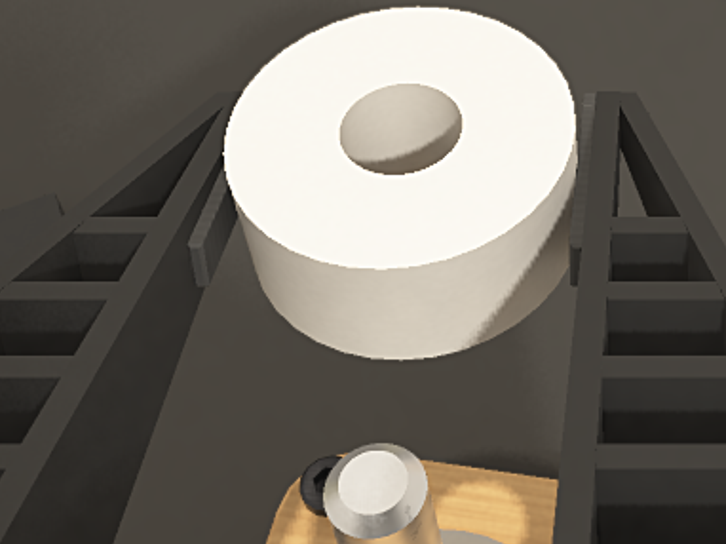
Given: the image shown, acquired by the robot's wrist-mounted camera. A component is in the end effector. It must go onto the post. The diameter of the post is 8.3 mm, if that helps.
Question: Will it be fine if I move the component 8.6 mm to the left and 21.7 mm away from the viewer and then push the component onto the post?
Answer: Not yet. That move goes the wrong way. Tilt the component's tail end 2° toward the viewer, pivoting on its bottom. Shift the component 8.6 mm to the left and 21.7 mm toward the viewer. Then guide it straight on.
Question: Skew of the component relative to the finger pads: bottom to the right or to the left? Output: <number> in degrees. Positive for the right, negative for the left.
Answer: 0
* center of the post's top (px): [373, 482]
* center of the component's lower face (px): [418, 223]
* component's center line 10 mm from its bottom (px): [404, 149]
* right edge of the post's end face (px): [407, 472]
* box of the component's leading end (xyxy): [253, 103, 580, 361]
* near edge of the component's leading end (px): [453, 354]
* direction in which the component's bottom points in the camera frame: [0.00, 0.70, 0.71]
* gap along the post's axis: 2.9 mm
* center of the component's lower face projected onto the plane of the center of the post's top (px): [422, 242]
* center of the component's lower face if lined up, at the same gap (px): [368, 465]
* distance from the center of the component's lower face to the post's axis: 23.3 mm
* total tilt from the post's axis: 2°
